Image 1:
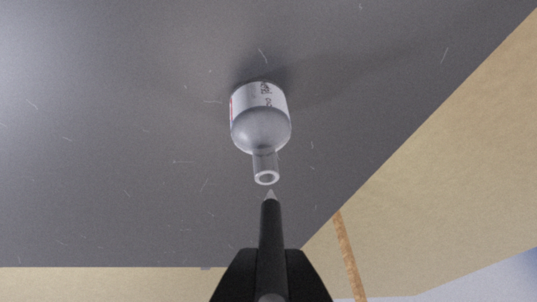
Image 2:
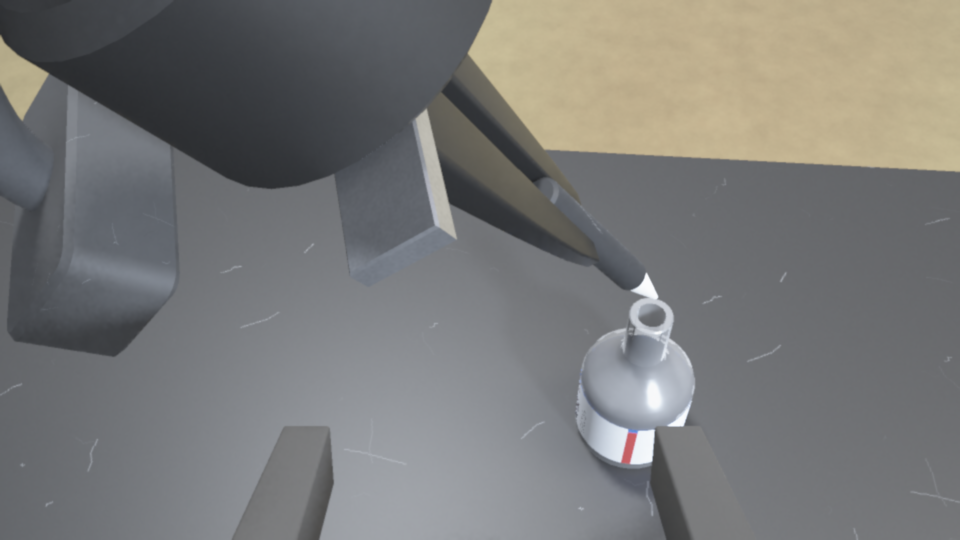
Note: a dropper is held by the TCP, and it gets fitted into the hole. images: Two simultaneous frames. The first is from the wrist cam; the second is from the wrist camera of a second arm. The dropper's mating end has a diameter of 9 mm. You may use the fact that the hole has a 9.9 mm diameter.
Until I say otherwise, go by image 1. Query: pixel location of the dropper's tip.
(270, 190)
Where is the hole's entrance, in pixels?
(267, 178)
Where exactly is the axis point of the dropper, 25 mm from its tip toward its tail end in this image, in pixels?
(270, 212)
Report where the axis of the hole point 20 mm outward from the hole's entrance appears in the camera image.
(270, 208)
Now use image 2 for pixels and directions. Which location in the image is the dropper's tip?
(654, 296)
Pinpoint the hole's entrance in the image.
(651, 315)
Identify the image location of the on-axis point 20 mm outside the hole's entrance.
(659, 278)
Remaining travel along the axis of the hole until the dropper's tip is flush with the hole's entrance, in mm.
8 mm
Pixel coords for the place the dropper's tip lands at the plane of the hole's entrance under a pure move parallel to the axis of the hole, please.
(651, 311)
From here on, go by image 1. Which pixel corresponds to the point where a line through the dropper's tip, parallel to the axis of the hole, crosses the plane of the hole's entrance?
(269, 178)
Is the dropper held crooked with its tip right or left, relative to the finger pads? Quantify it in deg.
0°
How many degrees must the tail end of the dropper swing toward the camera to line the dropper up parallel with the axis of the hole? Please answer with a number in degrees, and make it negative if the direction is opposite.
-33
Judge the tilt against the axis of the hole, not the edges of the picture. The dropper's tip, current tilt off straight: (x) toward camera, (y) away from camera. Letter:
y
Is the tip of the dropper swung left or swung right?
It's swung right.
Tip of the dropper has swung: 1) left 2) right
2
